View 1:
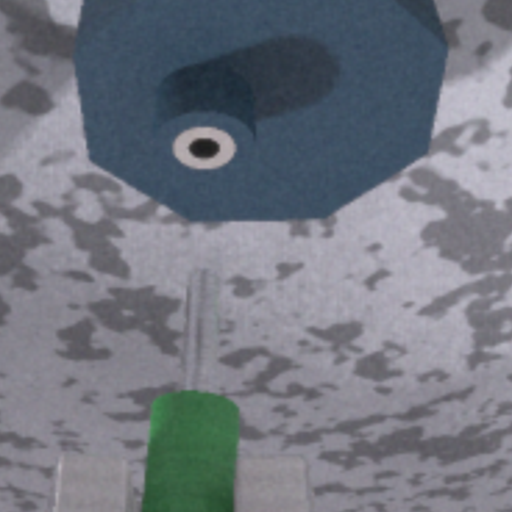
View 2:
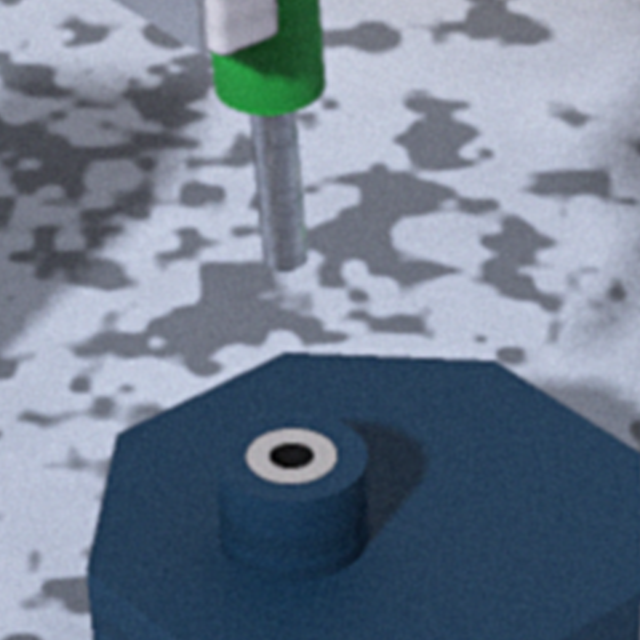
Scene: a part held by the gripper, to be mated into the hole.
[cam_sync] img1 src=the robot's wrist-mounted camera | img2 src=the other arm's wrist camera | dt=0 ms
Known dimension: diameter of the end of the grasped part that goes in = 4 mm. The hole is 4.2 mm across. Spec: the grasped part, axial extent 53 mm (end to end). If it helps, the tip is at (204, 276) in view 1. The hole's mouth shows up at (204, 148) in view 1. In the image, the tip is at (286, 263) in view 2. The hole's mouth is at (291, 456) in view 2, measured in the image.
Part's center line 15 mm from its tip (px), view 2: (273, 116)
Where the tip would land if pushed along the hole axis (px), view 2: (292, 455)
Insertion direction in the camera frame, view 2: [-0.05, 0.76, 0.64]
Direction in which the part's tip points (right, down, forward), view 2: [-0.01, 0.74, 0.67]
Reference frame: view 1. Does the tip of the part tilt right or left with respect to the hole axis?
Right
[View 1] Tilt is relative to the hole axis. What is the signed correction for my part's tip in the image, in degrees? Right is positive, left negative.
-3°
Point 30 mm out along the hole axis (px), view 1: (204, 340)
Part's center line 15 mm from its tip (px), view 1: (197, 386)
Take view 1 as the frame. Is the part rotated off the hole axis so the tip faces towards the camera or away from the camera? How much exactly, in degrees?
0 degrees
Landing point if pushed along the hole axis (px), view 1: (204, 148)
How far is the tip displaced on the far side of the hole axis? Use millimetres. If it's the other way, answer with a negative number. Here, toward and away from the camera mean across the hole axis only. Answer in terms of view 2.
0
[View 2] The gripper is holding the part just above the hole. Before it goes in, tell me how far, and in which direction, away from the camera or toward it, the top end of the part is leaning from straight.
2 degrees, toward the camera
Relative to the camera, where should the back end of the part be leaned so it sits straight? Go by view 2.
Away from the camera
